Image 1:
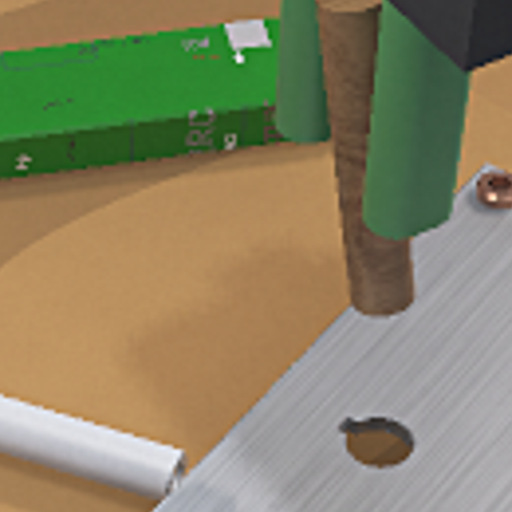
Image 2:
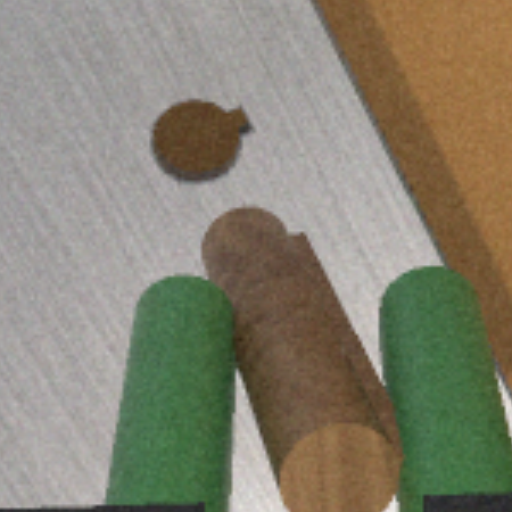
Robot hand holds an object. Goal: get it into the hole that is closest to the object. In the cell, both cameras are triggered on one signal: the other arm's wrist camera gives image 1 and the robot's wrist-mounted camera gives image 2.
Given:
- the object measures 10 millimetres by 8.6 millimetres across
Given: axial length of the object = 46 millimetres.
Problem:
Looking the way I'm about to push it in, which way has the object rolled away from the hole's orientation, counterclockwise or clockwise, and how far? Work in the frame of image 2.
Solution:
Clockwise, 24°.
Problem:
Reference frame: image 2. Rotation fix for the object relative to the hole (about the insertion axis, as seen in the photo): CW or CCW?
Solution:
CCW
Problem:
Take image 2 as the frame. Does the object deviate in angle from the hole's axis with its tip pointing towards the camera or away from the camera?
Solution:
away
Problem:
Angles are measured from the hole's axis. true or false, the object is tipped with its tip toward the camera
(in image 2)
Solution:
false
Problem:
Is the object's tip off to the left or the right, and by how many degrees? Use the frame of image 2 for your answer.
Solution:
The left, 9°
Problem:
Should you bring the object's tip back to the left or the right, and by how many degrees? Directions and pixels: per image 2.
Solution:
The right, 9°
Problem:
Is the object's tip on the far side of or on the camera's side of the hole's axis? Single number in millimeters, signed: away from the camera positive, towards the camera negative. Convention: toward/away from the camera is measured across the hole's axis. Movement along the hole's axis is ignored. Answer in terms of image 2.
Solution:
1.4
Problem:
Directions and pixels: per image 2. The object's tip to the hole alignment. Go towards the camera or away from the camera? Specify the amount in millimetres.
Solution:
towards, 1.4 mm
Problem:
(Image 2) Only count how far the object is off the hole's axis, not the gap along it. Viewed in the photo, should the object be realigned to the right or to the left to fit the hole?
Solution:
Left
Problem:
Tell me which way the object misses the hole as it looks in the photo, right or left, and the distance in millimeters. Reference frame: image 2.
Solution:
Right, 6.0 millimeters
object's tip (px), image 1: x=382, y=296
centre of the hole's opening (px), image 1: x=379, y=441
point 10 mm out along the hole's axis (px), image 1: x=385, y=391
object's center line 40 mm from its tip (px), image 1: x=356, y=34
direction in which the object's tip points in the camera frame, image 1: [0.18, 0.71, 0.69]
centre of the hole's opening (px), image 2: x=195, y=142
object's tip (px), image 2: x=246, y=249
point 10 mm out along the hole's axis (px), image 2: x=190, y=180
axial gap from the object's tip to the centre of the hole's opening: 21.9 mm
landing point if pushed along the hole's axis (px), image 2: x=250, y=160
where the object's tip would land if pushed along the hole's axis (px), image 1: x=369, y=408
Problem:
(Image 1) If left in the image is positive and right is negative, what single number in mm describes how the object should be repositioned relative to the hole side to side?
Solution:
-1.8 mm
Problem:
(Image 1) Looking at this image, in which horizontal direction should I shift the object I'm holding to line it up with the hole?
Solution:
To the right.
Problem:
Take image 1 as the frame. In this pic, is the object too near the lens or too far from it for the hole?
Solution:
Too far
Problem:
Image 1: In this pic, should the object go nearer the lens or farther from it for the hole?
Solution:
Nearer
